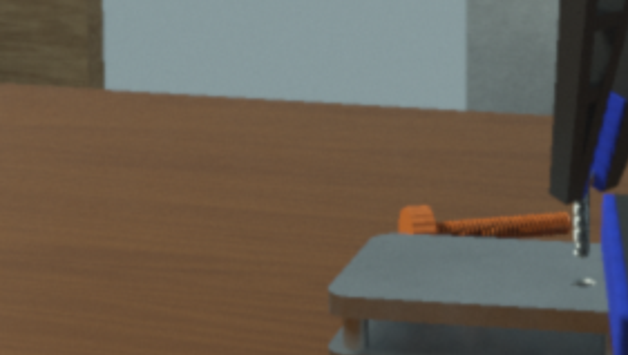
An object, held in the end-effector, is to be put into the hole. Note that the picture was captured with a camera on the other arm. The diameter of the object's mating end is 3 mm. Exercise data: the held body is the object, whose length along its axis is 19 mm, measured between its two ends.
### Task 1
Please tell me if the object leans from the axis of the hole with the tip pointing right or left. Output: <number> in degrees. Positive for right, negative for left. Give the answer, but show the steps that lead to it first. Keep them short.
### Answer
Tip at (582, 254)
10 mm back along its center line: (582, 211)
If it were straight, that would be at (583, 205)
The difference has a component of 0.5 px left
At about 5.07 px/mm, that's 0.5 / 5.07 = 0.1 mm
Its upper end leans asin(0.1 / 10) = 1° that way, so its tip points right
Answer: 1
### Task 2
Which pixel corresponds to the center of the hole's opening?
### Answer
(582, 282)
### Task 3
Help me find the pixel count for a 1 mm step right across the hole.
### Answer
5.0
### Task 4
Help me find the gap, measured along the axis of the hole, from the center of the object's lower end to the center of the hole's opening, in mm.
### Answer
6.0 mm
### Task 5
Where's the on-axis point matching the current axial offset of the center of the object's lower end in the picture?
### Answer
(582, 253)
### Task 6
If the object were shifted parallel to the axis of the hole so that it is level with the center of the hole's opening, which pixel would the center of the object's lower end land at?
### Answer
(582, 283)
